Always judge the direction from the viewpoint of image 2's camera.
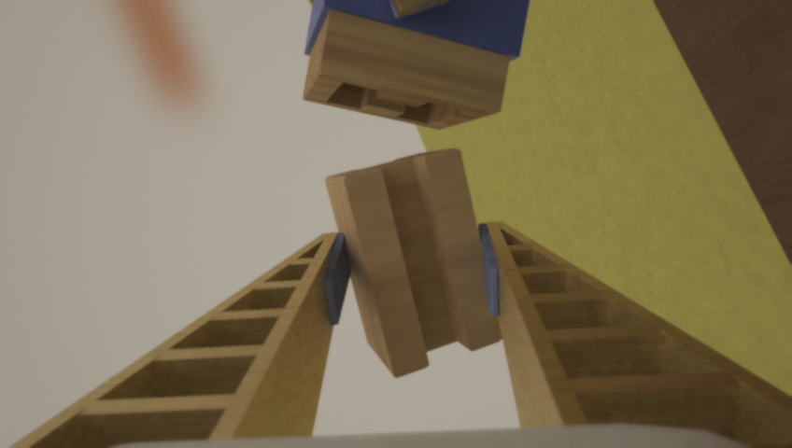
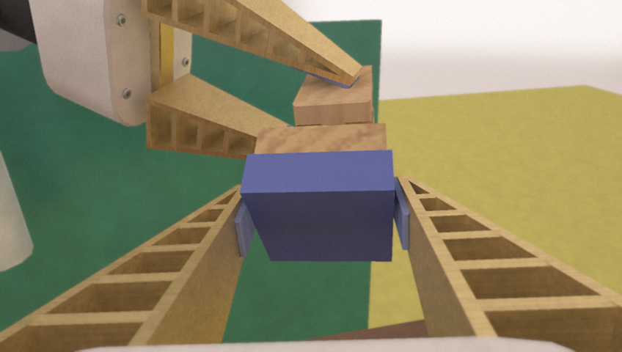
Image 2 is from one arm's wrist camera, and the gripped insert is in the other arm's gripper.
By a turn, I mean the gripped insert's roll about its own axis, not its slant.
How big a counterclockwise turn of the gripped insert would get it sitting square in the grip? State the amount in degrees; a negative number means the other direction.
-20
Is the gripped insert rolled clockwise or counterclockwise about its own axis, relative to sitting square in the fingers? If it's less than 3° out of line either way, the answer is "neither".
counterclockwise
